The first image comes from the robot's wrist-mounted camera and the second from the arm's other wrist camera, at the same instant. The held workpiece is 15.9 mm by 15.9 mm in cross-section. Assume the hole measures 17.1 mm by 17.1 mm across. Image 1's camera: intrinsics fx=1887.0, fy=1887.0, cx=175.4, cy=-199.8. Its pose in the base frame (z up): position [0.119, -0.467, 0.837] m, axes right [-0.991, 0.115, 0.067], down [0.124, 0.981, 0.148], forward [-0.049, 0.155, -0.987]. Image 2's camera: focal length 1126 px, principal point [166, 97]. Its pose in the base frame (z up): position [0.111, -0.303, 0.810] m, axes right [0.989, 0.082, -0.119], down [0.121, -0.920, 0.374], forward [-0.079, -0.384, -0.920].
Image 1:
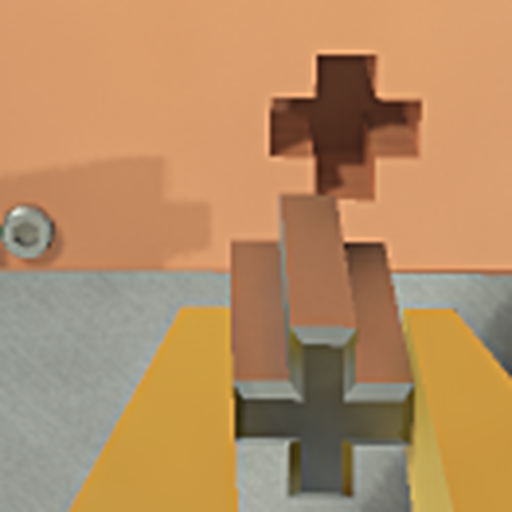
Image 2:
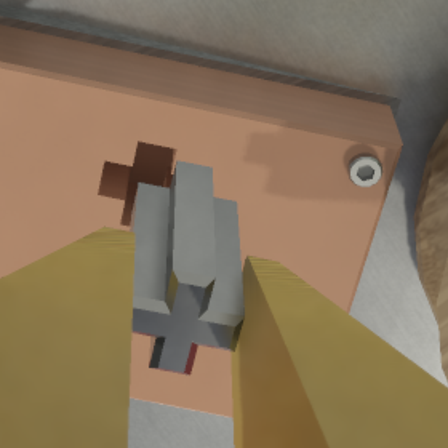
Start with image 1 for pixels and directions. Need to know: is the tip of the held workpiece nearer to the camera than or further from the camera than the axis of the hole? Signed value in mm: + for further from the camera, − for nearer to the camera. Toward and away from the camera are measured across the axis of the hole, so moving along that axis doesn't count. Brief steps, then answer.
Image 1: tip at [306, 263], hole at [345, 128]
Image 2: tip at [184, 204], hole at [148, 187]
Let g be the gap along the axis, d the offset away from image 1's camera, and s the offset to the right in image 1
s ≈ -7.1 mm
In image 1 it looks 12.5 mm out along the axis: 0.32 g + 0.94 d + 0.05 s = 12.5
In image 2 it looks 1.9 mm out along the axis: 0.47 g - 0.88 d + 0.12 s = 1.9
Solving: g = 19.2 mm, d = 7.1 mm
Final answer: +7.1
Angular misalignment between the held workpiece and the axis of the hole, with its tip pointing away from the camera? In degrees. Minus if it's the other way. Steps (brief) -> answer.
If it were straight, the held workpiece would be seen about 23° from end-on
It's seen about 23° from end-on
Its rear end leans 23 - 23 = 0°
Final answer: 0
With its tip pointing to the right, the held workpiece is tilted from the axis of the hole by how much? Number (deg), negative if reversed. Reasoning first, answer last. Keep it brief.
Tip at [306, 263]
30 mm back along its center line: [320, 396]
If it were straight, that would be at [327, 395]
The difference has a component of 7.5 px to the left
At about 11.27 px/mm, that's 7.5 / 11.27 = 0.7 mm
Its rear end leans asin(0.7 / 30) = 1° that way, so its tip points to the right
Final answer: +1
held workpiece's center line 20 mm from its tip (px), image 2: [182, 270]
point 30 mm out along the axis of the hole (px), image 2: [135, 277]
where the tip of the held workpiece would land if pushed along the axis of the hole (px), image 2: [187, 152]
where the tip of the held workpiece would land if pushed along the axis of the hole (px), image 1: [296, 198]
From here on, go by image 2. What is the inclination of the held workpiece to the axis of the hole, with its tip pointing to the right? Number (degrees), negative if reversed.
-1
